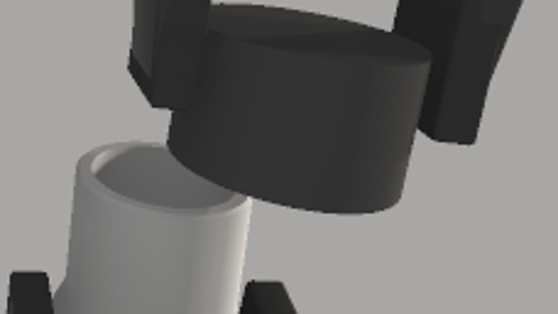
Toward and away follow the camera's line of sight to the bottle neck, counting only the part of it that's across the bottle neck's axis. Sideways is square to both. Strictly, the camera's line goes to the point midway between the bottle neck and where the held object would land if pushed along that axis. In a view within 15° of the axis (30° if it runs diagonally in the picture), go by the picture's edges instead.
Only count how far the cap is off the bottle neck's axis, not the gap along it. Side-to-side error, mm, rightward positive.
16 mm

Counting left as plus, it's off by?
-16 mm

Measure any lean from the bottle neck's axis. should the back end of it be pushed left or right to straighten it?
left

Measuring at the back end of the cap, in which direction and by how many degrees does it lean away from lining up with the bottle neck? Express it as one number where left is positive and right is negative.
-3°

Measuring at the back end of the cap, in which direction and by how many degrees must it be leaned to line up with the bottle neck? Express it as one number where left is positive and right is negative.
+3°

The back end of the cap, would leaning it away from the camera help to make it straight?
No
